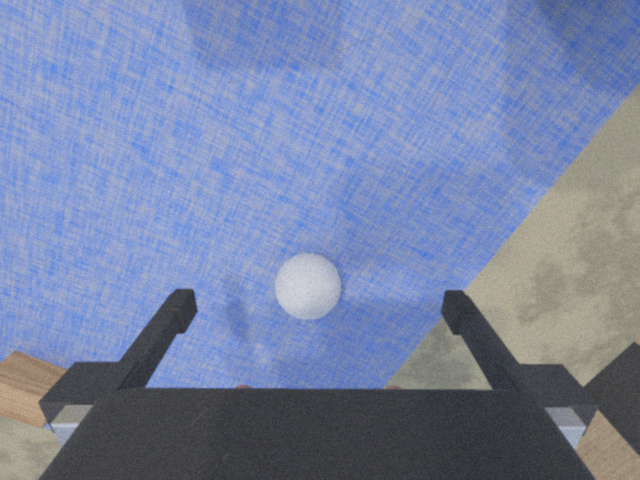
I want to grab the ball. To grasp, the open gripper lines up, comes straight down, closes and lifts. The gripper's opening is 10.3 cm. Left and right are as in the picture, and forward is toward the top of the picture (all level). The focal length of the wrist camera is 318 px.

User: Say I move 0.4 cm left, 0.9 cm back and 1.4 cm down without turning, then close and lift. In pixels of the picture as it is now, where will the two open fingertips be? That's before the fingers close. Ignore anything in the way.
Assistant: (202, 298) and (421, 299)

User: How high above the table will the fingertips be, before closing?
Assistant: 3.0 cm

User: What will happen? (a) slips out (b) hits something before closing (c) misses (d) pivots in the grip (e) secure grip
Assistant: a

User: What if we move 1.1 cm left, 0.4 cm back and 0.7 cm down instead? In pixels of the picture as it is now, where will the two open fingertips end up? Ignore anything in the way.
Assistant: (178, 298) and (410, 299)

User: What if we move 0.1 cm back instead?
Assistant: (196, 301) and (441, 302)

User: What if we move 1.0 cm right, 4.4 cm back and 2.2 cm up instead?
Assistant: (219, 420) and (469, 421)
